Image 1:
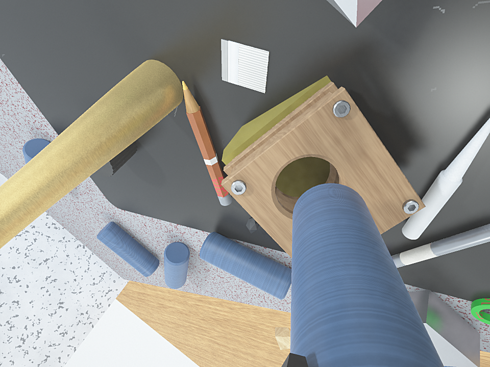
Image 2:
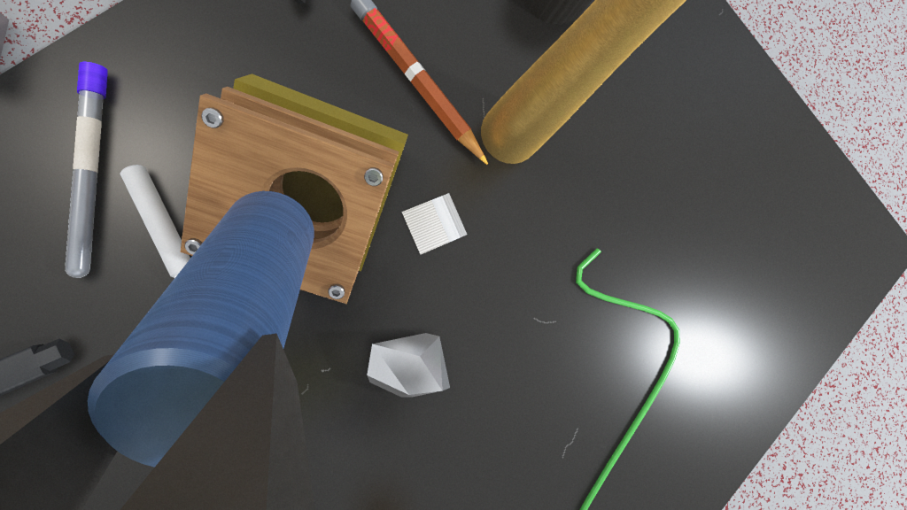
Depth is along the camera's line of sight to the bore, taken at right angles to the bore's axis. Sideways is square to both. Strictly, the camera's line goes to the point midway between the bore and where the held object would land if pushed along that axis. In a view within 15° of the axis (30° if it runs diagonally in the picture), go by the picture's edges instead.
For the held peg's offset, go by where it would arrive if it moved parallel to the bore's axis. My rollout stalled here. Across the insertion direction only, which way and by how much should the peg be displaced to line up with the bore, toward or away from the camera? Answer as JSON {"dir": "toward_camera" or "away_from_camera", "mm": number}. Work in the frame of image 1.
{"dir": "toward_camera", "mm": 5.0}

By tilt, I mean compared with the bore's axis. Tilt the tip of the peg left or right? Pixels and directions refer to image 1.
Left

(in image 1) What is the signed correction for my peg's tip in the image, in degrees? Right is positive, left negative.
-6°

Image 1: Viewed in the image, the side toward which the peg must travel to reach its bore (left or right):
Left

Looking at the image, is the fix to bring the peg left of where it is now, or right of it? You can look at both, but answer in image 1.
The fix is to bring it left.

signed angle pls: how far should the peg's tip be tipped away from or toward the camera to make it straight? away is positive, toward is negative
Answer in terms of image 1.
-6°

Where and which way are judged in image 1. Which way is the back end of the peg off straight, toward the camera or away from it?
Toward the camera, by 6°.
